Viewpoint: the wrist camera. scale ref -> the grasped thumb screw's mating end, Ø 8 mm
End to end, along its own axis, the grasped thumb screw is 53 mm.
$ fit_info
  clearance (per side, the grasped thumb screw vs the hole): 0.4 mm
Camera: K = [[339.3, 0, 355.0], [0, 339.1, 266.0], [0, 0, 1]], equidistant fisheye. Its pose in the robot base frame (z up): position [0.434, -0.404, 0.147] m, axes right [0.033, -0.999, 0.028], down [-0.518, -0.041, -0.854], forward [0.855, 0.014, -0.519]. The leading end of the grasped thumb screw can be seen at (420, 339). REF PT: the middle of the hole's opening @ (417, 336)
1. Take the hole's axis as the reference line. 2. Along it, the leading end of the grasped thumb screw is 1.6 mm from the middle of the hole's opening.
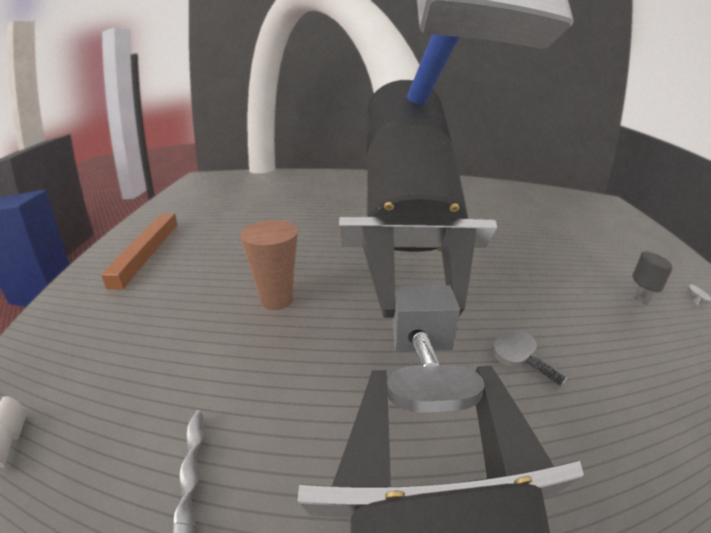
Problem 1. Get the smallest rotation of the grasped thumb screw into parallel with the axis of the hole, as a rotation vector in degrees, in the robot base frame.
[0, -15, 2]

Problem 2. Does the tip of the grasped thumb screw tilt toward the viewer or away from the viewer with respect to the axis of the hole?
Away

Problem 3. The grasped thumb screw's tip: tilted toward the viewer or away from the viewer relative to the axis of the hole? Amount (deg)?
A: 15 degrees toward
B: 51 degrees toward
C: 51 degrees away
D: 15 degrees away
D

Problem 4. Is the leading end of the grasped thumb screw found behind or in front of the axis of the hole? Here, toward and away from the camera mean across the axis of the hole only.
Behind

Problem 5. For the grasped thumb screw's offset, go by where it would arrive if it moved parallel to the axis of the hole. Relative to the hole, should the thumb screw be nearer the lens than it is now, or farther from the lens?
Nearer

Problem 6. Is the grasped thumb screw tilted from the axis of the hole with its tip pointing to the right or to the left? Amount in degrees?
Left, 3 degrees

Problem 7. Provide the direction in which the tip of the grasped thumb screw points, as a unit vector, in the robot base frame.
[0.95, -0.03, -0.32]

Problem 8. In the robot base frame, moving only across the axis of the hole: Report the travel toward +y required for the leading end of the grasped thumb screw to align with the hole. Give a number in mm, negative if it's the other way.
1.7

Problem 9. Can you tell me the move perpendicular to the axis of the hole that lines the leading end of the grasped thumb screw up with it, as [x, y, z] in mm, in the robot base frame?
[0.0, 1.7, 0.5]

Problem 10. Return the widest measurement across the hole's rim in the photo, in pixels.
19 px

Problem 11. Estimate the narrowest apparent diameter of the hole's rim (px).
14 px

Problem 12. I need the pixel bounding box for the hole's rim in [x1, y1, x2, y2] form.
[407, 329, 426, 343]

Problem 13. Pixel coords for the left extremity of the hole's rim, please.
(407, 338)

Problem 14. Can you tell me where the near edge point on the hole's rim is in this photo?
(415, 329)

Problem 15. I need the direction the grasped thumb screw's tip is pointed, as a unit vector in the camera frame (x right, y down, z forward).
[0.05, -0.21, 0.98]

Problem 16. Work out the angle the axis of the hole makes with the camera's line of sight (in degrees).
40 degrees

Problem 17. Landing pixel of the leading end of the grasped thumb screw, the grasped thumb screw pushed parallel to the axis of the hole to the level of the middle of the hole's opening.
(420, 337)

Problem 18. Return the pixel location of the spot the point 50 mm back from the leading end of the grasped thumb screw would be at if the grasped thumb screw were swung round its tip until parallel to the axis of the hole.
(436, 427)

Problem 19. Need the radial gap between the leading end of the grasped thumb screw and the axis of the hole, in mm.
1.8 mm
